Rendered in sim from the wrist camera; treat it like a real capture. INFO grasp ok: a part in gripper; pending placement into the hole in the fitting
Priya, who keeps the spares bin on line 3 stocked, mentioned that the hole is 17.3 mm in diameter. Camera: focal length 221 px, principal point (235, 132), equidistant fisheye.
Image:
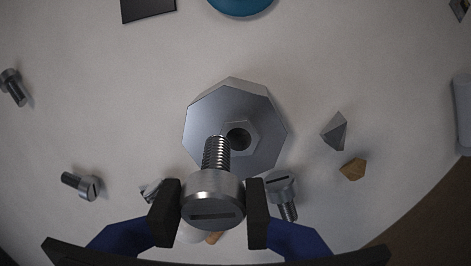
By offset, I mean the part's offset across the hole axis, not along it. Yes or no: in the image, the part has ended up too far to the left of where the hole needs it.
Yes
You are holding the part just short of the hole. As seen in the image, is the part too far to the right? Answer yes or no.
No
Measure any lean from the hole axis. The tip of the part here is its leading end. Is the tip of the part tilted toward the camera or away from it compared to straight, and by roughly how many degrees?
Toward the camera, 9°
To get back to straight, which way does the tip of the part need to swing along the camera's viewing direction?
Away from the camera
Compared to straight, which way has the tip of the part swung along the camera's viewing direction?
Toward the camera
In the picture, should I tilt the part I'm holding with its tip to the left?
No
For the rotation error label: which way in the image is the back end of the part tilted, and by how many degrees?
Right, 7°
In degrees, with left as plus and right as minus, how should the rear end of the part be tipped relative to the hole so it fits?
+7°
